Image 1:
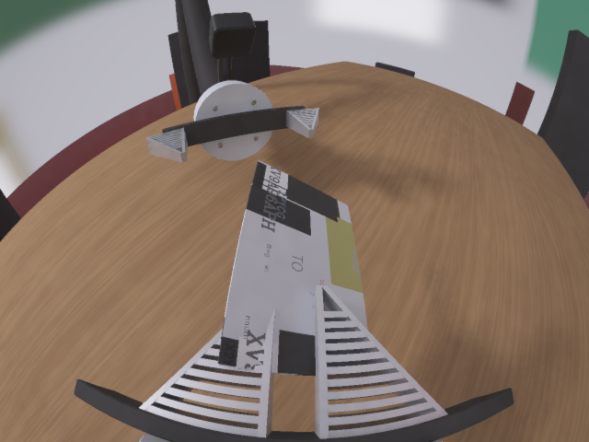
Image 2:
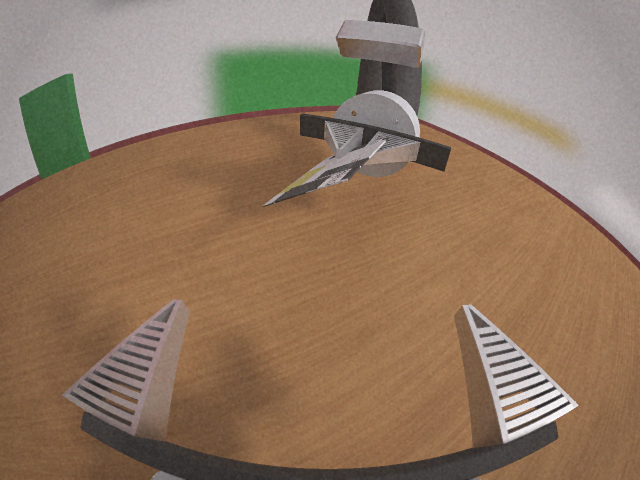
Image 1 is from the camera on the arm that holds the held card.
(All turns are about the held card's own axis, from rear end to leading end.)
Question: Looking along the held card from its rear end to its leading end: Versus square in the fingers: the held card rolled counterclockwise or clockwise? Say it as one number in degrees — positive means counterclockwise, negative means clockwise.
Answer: -31
